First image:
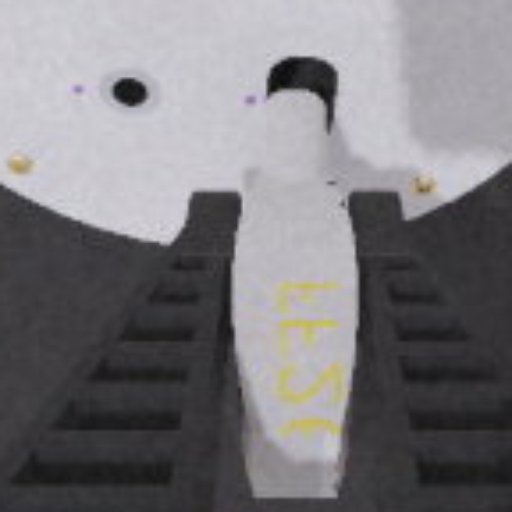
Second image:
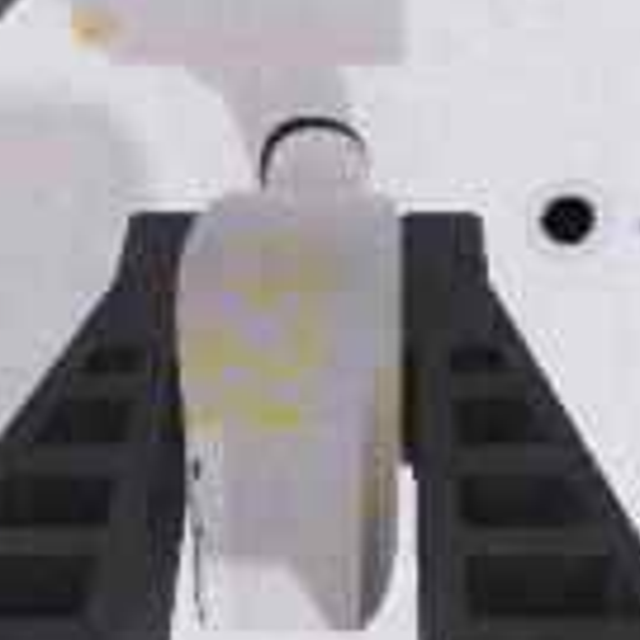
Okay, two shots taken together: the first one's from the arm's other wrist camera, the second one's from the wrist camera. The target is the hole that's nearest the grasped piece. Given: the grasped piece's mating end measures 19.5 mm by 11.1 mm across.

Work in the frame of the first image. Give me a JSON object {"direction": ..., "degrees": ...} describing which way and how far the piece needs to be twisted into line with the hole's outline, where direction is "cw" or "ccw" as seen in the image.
{"direction": "cw", "degrees": 4.3}
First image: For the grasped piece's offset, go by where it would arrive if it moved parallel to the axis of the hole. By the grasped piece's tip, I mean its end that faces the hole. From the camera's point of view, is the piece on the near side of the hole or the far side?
The far side.
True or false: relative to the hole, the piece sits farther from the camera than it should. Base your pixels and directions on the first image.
True
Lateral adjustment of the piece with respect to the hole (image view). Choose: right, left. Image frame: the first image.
Right
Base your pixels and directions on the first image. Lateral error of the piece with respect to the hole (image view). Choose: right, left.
Left
